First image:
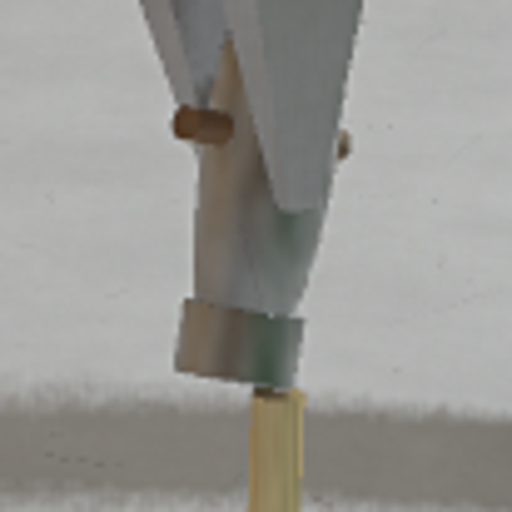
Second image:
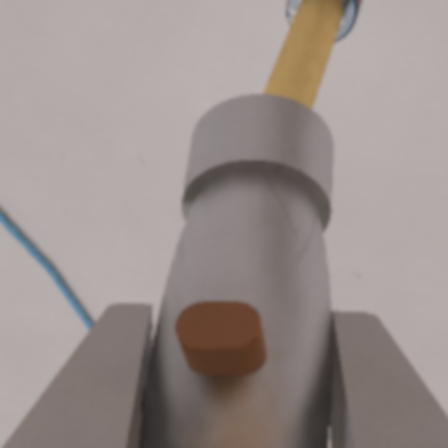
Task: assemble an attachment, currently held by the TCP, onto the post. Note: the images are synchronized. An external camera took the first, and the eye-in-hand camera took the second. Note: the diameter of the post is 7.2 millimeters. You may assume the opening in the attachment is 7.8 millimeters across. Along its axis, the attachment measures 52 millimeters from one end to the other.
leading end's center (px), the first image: (233, 379)
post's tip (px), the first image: (277, 392)
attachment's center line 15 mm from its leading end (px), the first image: (251, 267)
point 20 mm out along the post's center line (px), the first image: (282, 246)
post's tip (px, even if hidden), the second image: (258, 180)
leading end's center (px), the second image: (261, 147)
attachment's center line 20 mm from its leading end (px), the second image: (247, 291)
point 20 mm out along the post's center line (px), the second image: (217, 290)
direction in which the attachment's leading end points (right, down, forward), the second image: [0.13, -0.87, 0.48]
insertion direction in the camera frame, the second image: [0.29, -0.73, 0.62]
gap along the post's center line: 2.2 mm
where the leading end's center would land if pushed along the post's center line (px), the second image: (265, 136)
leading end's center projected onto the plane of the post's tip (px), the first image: (232, 395)

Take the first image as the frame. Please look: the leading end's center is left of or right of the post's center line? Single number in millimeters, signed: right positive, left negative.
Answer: -6.0

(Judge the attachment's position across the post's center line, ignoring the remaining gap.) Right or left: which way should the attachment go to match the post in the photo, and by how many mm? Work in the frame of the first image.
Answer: Right, 6.0 mm

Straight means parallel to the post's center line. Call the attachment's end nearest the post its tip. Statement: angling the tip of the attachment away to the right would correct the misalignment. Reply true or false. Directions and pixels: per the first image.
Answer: true

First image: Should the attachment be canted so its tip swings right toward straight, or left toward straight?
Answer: Right

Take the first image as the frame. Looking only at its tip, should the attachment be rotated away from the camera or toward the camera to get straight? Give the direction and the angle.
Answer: Away from the camera, 13°

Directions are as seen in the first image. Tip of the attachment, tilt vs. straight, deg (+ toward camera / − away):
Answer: 13°

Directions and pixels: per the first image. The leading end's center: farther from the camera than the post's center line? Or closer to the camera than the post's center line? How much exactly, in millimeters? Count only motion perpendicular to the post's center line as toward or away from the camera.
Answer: 2.0 mm closer

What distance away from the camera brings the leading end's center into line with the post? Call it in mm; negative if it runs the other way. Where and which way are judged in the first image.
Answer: 2.0
